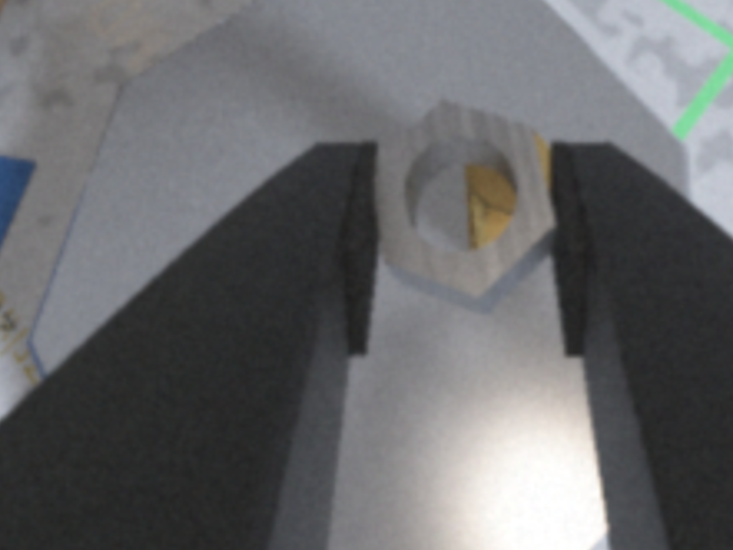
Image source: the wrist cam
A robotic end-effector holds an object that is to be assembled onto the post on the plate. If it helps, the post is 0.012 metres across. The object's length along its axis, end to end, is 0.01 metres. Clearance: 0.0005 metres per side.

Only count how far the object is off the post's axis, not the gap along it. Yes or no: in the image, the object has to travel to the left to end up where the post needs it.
No
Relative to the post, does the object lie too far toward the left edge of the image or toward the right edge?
It lies too far toward the left edge.
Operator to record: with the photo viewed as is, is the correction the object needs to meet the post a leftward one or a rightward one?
Rightward
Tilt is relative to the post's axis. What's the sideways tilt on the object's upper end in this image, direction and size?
Left, 4°
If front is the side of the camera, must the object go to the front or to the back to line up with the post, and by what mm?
To the back, 7 mm.
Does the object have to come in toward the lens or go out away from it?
out
